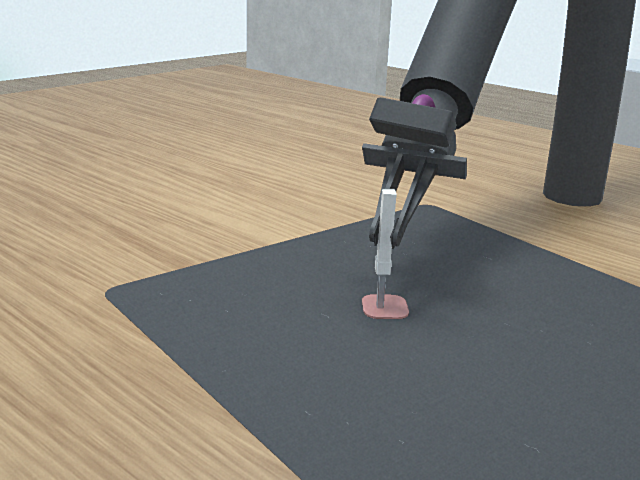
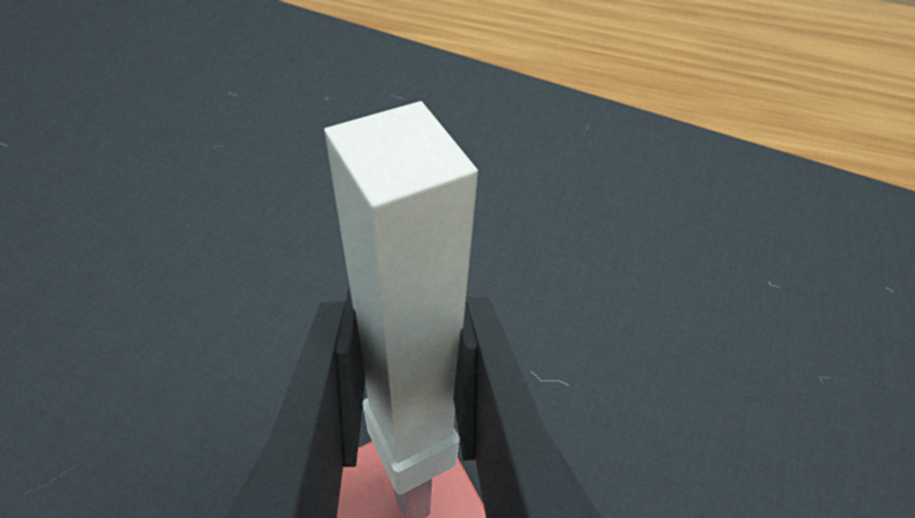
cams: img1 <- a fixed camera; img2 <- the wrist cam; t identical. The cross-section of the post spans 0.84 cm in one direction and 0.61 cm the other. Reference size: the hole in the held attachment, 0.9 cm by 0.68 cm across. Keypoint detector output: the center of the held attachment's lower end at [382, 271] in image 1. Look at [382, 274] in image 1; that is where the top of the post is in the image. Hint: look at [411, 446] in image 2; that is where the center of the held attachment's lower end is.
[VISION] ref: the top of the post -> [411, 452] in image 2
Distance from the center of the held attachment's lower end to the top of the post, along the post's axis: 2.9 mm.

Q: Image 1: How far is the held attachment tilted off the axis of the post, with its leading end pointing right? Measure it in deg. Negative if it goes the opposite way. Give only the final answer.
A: 0
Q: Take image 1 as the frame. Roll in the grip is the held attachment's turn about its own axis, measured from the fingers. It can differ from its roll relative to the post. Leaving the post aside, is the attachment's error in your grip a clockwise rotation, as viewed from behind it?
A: No
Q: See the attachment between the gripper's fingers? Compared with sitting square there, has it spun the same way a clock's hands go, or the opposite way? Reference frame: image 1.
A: It has spun the opposite way to a clock's hands, by 24°.
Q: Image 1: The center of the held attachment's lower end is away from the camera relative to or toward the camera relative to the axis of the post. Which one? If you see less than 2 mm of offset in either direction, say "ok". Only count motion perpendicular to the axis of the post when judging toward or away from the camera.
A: ok
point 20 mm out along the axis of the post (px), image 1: [383, 252]
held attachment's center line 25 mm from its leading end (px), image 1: [384, 244]
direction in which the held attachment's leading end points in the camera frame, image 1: [-0.04, 0.92, 0.39]
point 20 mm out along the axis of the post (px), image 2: [410, 405]
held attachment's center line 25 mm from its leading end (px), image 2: [408, 384]
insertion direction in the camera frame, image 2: [-0.05, 0.64, 0.77]
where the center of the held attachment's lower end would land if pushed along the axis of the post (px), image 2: [411, 452]
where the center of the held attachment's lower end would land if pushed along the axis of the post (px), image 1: [382, 274]
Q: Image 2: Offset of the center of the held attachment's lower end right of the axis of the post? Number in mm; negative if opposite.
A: 0.0
